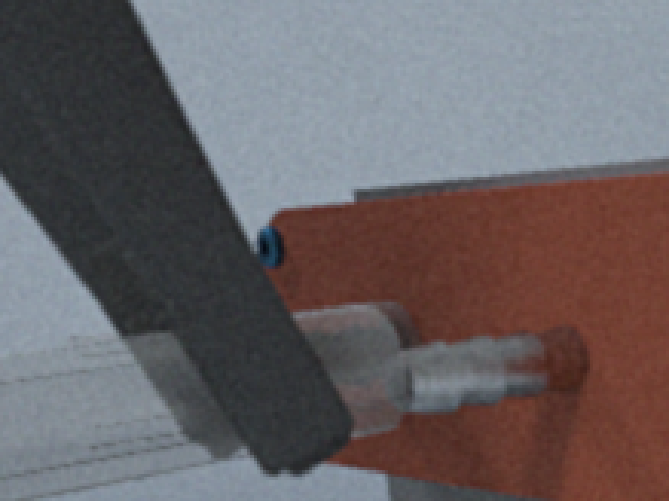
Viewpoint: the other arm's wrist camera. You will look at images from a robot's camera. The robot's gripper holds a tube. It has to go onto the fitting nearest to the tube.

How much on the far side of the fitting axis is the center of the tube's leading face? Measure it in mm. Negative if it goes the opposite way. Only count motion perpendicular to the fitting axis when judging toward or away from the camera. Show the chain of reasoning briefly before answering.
Leading end at (378, 367), fitting at (399, 384)
Gap along the axis ≈ 3.2 mm
Pushed straight on, it lands at (405, 363)
Its miss has a component of 10.1 px closer to the camera
Scale that way ≈ 4.86 px/mm
Offset = 10.1 / 4.86 = 2.1 mm
So: -2.1
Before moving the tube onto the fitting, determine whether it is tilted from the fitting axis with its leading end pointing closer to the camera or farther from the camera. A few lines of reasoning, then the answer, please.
If it were straight, the tube would be seen about 61° from end-on
It's seen about 64° from end-on
Its rear end leans 64 - 61 = 3° farther from the camera, so its leading end points closer to the camera
So: closer
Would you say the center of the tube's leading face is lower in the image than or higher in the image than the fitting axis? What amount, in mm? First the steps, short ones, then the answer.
Leading end at (378, 367), fitting at (399, 384)
Gap along the axis ≈ 3.2 mm
Pushed straight on, it lands at (405, 363)
Its miss has a component of 19.5 px up in the image
Scale that way ≈ 9.58 px/mm
Offset = 19.5 / 9.58 = 2.0 mm
So: 2.0 mm higher
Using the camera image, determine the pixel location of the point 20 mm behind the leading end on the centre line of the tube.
(185, 399)
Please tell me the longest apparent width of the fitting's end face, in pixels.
58
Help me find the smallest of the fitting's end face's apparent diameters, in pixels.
29
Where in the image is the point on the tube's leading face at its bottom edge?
(390, 429)
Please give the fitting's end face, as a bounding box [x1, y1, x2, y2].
[383, 355, 414, 412]
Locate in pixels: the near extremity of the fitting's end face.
(413, 382)
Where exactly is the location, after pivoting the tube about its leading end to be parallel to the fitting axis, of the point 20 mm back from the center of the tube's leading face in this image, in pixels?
(188, 394)
